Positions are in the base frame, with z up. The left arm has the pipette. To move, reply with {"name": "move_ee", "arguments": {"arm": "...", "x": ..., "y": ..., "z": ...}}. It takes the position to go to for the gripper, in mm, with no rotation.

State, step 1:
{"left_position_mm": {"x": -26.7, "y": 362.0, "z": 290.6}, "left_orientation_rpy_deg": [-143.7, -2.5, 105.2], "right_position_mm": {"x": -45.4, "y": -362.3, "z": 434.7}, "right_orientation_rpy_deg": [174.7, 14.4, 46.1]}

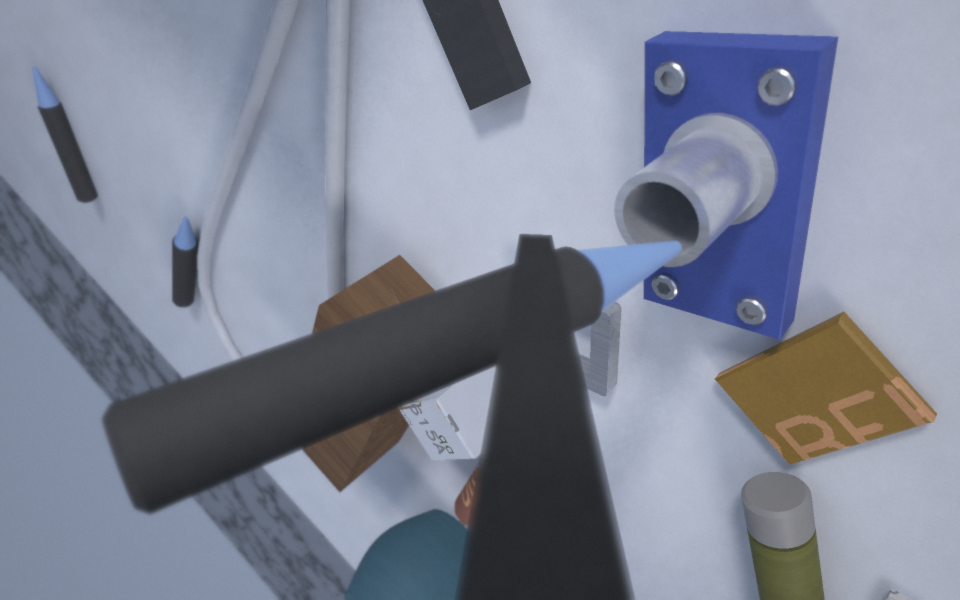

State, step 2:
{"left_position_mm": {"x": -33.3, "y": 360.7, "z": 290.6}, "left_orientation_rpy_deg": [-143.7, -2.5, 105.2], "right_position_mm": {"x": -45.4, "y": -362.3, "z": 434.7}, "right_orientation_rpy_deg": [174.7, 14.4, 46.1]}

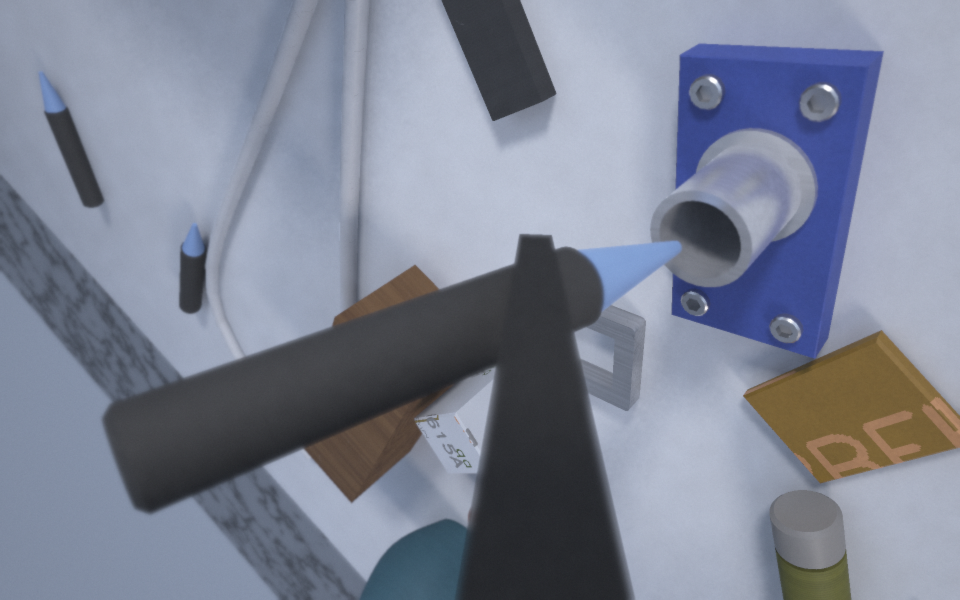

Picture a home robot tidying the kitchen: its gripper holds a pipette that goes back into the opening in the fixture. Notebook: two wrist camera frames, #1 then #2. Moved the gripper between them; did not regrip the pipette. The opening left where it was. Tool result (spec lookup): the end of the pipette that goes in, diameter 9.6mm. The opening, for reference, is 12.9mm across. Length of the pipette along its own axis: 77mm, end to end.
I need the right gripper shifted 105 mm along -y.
{"name": "move_ee", "arguments": {"arm": "right", "x": -45.4, "y": -467.3, "z": 434.7}}
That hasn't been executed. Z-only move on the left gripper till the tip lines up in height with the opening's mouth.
{"name": "move_ee", "arguments": {"arm": "left", "x": -33.3, "y": 360.7, "z": 286.7}}
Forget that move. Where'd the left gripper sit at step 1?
{"x": -26.7, "y": 362.0, "z": 290.6}
